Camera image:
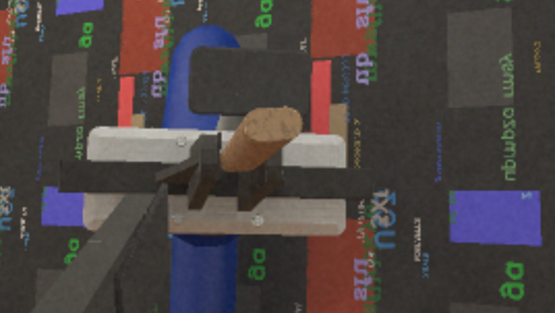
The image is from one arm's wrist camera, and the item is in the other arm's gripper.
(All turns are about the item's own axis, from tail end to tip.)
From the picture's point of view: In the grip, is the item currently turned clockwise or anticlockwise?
anticlockwise

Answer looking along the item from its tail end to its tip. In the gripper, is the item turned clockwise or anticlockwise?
clockwise

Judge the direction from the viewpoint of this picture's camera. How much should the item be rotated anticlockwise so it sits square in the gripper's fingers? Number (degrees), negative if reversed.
-6

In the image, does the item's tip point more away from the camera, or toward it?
toward
